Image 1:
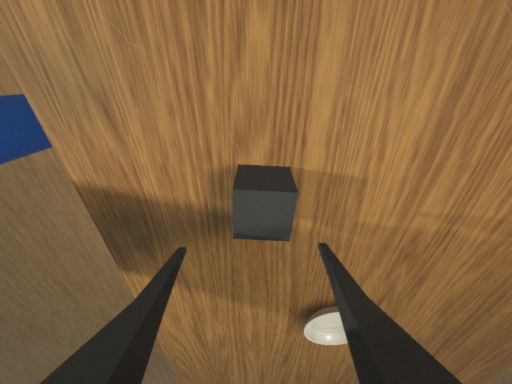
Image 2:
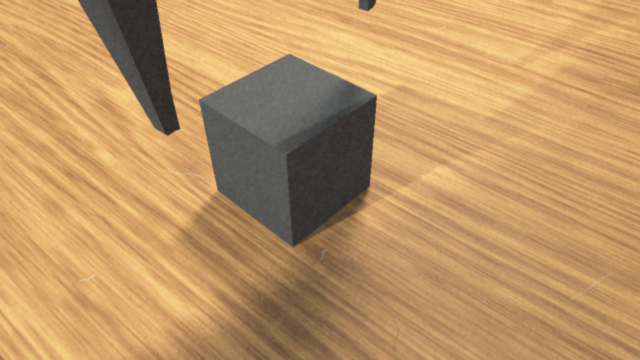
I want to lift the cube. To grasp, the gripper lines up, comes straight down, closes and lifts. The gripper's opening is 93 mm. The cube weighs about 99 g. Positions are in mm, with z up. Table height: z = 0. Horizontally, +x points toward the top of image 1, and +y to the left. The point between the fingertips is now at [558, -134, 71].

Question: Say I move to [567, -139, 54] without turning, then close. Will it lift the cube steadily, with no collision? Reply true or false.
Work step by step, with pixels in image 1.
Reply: Open fingertips: [198, 224] and [321, 220]
Their height above the table: 54 mm
Way in: clear.
Between the pads: nothing. They close 6 mm short of it.
Answer: false

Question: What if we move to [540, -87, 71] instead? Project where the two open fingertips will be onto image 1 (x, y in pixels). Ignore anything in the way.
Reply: [130, 265] and [251, 262]

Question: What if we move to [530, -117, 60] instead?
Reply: [176, 263] and [288, 260]

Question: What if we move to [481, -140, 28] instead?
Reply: [217, 269] and [302, 267]

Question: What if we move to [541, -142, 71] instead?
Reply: [201, 265] and [325, 262]

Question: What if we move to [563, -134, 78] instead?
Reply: [181, 251] and [321, 247]

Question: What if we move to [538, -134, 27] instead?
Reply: [204, 230] and [302, 226]
